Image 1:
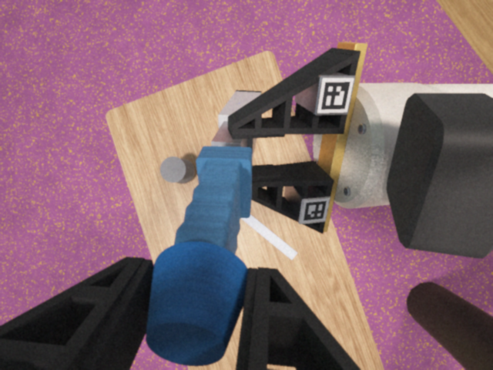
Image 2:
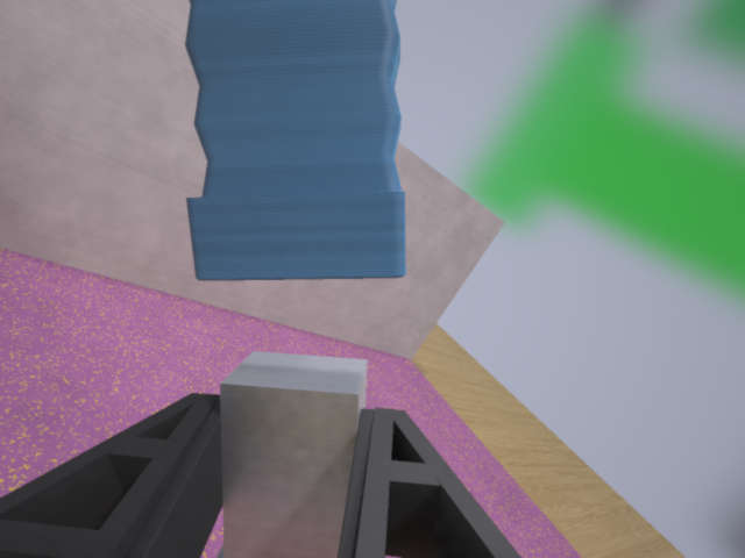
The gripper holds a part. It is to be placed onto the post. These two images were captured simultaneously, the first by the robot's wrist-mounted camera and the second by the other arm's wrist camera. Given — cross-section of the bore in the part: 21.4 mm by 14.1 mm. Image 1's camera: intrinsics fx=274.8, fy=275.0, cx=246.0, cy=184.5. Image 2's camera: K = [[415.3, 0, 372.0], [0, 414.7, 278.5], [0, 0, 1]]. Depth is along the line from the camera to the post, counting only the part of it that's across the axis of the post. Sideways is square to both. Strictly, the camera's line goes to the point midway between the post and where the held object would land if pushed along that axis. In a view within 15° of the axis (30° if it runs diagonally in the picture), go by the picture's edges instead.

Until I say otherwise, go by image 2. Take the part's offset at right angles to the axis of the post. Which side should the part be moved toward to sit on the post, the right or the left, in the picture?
left
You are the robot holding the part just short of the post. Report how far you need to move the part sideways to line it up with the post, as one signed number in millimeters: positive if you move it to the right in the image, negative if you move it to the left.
-2 mm
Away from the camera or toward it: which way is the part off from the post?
toward
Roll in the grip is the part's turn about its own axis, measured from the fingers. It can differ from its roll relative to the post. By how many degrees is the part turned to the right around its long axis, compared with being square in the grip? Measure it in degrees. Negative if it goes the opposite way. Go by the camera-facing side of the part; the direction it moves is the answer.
0
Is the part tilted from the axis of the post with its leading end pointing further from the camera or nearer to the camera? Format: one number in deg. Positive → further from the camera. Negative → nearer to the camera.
1
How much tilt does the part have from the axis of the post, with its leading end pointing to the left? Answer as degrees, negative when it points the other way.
-4
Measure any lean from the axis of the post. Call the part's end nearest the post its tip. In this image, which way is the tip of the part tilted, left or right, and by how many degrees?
Right, 4 degrees
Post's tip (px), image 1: (226, 163)
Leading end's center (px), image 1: (228, 176)
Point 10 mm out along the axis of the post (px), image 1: (222, 172)
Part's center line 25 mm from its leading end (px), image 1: (218, 213)
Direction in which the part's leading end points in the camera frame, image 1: [0.07, -0.54, 0.84]
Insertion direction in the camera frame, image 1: [0.10, -0.48, 0.87]
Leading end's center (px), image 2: (313, 266)
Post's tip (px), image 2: (300, 370)
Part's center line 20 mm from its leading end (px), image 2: (304, 123)
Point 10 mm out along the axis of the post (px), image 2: (301, 312)
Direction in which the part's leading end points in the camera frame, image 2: [0.03, 0.98, 0.21]
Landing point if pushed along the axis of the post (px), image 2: (310, 381)
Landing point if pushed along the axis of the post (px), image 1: (234, 158)
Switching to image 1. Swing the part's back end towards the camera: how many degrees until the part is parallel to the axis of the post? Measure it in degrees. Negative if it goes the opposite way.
3
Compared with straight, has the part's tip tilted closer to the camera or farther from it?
Closer to the camera.
